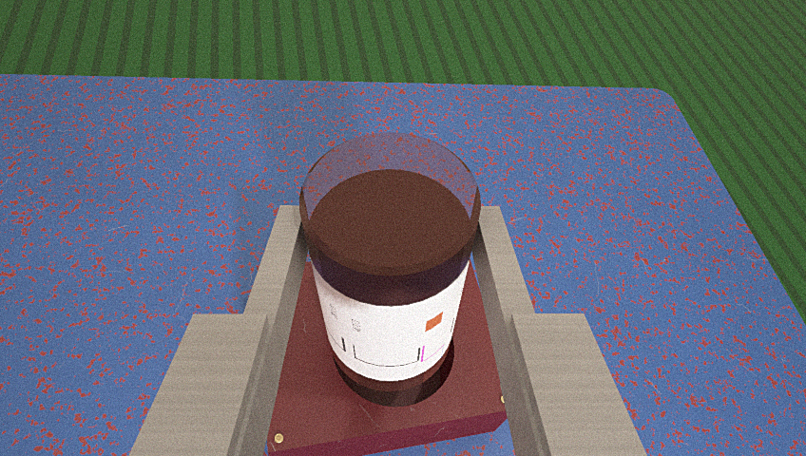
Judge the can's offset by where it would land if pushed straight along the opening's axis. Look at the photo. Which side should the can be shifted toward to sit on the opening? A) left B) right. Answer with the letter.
B
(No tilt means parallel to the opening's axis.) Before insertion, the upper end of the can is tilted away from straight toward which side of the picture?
Left
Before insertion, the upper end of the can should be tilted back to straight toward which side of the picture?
Right
